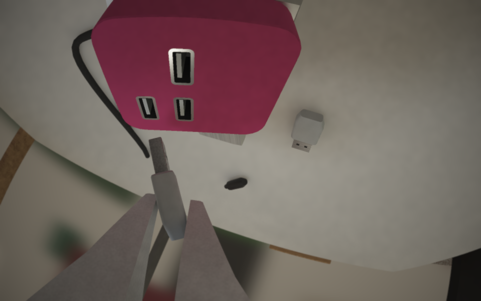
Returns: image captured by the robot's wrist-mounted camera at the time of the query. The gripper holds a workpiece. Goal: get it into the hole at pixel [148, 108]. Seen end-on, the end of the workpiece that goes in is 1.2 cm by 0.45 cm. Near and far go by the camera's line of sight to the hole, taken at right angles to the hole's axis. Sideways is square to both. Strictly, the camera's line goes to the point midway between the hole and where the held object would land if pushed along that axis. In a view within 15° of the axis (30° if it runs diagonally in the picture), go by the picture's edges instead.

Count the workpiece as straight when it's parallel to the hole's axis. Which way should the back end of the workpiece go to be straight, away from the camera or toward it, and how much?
Toward the camera, 8 degrees.

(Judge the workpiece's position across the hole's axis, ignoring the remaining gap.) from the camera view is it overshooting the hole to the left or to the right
to the right

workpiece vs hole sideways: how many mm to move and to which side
5.4 mm, left

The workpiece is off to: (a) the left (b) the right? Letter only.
b

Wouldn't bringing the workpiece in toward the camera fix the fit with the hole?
Yes

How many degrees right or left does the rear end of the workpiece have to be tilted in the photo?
19° left.

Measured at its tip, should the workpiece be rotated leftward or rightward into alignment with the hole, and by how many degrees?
Rightward, 19°
